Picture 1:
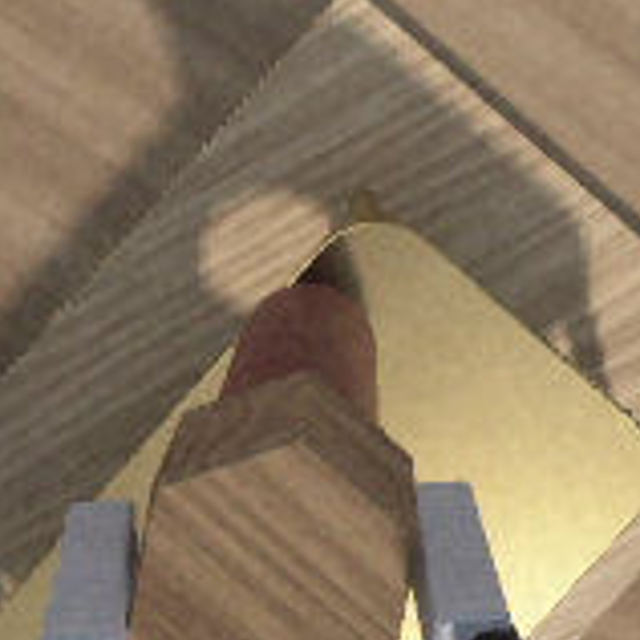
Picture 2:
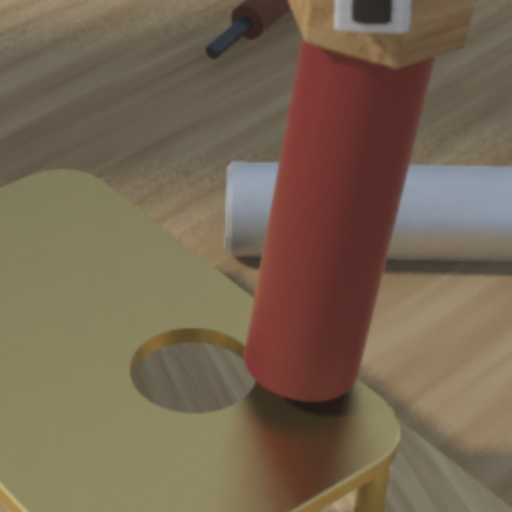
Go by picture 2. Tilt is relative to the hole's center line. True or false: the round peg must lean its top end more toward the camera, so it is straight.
True
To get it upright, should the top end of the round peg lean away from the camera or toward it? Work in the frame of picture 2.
toward
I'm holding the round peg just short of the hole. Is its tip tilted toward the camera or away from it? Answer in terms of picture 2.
Toward the camera.
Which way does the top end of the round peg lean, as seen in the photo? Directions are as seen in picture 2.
Right
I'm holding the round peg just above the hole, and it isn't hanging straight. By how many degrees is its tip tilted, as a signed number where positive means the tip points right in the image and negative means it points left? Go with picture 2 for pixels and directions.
-6°
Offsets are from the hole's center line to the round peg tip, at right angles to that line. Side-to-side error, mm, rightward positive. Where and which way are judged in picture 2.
17.6 mm
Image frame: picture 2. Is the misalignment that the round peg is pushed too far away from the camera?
No
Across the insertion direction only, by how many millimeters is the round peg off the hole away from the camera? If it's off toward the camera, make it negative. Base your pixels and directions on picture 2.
-0.8 mm
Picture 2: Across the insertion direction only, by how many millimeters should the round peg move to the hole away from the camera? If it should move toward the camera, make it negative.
+0.8 mm
